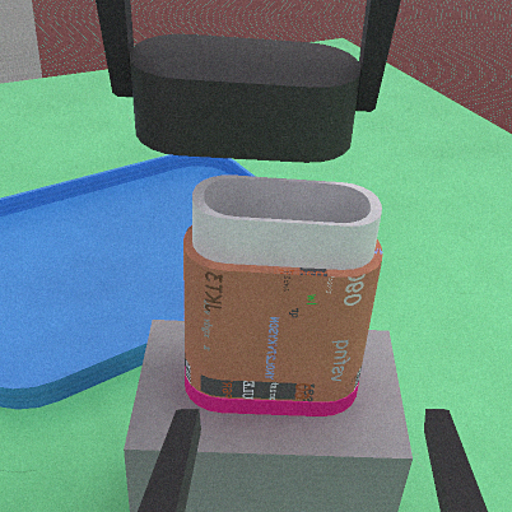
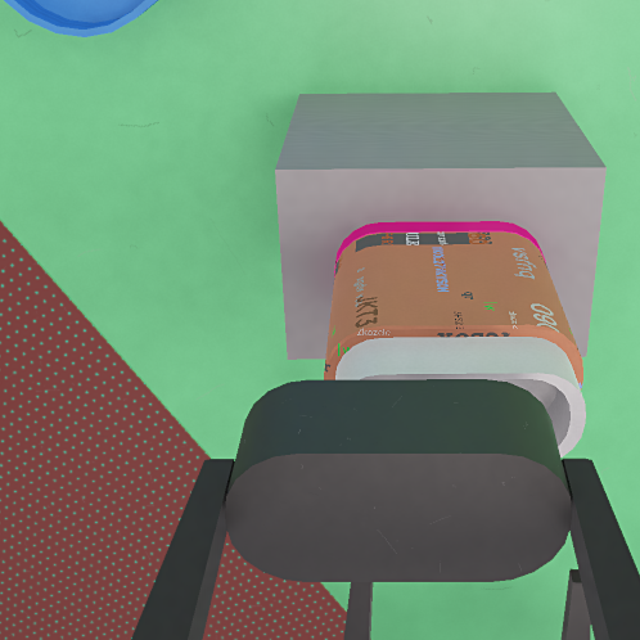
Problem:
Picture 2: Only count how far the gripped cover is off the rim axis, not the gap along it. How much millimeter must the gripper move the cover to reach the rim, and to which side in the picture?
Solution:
13.2 mm to the right
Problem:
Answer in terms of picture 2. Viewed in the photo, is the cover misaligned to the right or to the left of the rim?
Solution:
Left
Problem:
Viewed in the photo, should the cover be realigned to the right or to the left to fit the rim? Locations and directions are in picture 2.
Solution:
Right
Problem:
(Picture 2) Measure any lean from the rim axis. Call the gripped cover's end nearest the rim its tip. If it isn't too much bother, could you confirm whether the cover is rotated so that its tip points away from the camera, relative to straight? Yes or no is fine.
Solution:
No
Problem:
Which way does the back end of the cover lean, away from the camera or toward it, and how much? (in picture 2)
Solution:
Away from the camera, 1.9 degrees.
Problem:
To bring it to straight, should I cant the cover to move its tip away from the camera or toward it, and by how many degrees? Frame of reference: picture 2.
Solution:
Tip away from the camera, 1.9°
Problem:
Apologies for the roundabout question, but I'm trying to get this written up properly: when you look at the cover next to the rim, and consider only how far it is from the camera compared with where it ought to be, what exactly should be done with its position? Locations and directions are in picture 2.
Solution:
Move it farther from the camera
